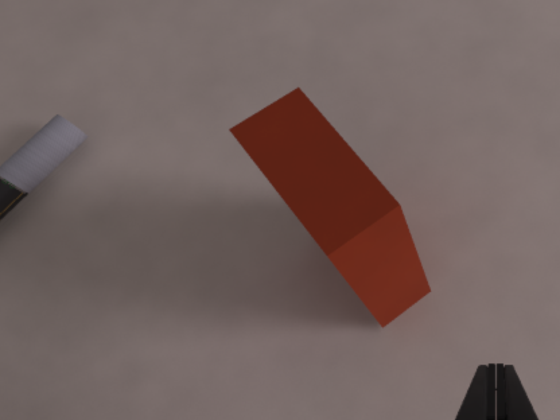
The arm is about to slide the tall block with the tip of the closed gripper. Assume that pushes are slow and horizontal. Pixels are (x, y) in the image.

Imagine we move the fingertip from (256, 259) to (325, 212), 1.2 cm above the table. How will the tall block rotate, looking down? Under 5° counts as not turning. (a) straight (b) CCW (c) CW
c
